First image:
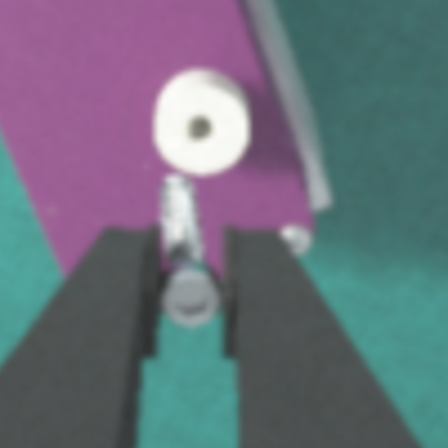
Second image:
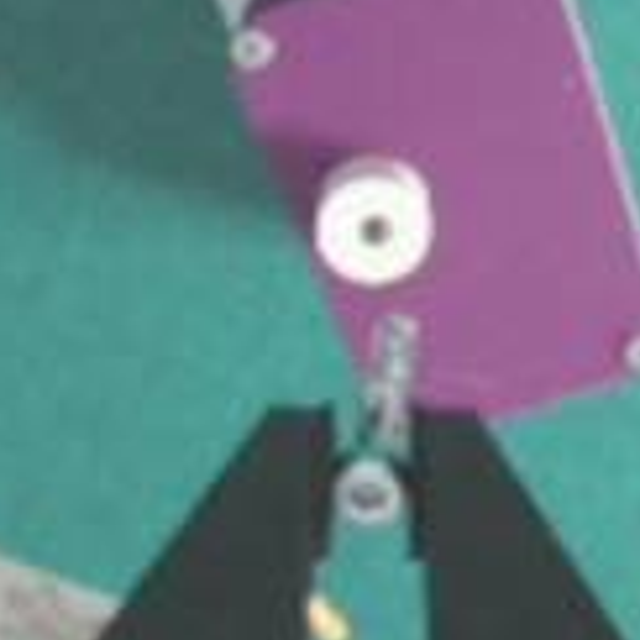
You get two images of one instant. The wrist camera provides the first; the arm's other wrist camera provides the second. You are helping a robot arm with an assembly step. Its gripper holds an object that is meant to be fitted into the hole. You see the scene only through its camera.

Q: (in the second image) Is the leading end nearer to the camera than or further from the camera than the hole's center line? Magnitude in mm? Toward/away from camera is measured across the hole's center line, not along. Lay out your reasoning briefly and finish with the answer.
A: The second image: leading end at (395, 329), hole at (373, 231)
The first image: leading end at (177, 189), hole at (201, 130)
Let g be the gap along the axis, d the offset away from the second image's camera, and s the offset to the right in the second image
s ≈ 3.1 mm
In the second image it looks 15.0 mm out along the axis: 0.41 g + 0.91 d - 0.02 s = 15.0
In the first image it looks 11.3 mm out along the axis: 0.33 g - 0.94 d + 0.11 s = 11.3
Solving: g = 35.2 mm, d = 0.7 mm
=> Further, 0.7 mm
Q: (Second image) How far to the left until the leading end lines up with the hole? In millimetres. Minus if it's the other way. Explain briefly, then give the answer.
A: Leading end at (395, 329), hole at (373, 231)
Gap along the axis ≈ 34.9 mm
Pushed straight in, it lands at (391, 235)
Its miss has a component of 17.7 px to the right
Scale that way ≈ 5.64 px/mm
Offset = 17.7 / 5.64 = 3.1 mm
=> 3.1
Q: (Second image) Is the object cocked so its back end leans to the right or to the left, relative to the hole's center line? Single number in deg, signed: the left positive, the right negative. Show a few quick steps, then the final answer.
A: Leading end at (395, 329)
30 mm back along its center line: (377, 437)
If it were straight, that would be at (399, 437)
The difference has a component of 22.4 px to the left
At about 7.54 px/mm, that's 22.4 / 7.54 = 3.0 mm
Its back end leans asin(3.0 / 30) = 6° that way, so its leading end points to the right
=> 6
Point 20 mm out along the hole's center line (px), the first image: (197, 164)
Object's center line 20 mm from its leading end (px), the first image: (183, 235)
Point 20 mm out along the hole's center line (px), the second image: (374, 281)
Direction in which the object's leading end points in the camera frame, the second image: [0.08, -0.40, 0.91]
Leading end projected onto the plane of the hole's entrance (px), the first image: (186, 126)
